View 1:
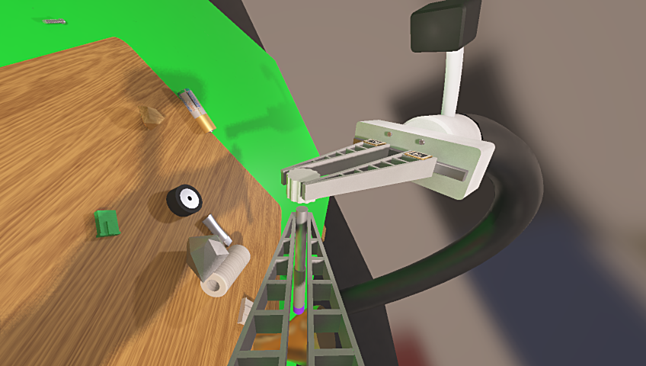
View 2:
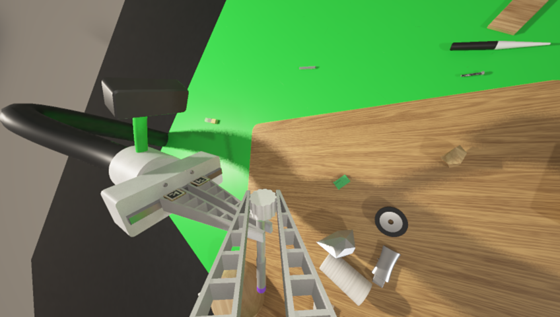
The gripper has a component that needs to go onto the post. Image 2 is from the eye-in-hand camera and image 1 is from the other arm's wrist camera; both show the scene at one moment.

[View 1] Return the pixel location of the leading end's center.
[302, 194]
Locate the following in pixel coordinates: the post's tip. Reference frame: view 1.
[301, 208]
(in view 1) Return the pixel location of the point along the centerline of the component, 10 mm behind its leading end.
[303, 181]
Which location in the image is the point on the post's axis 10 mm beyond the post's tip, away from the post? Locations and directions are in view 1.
[302, 196]
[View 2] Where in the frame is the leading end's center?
[263, 211]
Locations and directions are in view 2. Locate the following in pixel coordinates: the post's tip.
[260, 218]
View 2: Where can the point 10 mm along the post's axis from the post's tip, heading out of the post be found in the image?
[260, 209]
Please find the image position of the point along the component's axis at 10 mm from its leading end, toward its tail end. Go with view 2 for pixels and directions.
[263, 201]
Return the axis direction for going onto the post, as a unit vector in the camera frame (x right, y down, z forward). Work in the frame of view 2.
[-0.03, 0.89, 0.45]
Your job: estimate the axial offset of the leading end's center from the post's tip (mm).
10
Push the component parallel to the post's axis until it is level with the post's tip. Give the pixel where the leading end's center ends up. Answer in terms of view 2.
[263, 219]
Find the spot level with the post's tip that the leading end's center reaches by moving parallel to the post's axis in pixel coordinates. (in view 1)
[302, 206]
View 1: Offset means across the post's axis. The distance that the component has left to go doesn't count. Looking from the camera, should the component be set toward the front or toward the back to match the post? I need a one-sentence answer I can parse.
It should be set toward the front.
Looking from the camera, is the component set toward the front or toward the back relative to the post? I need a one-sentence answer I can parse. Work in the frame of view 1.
It is set toward the back.
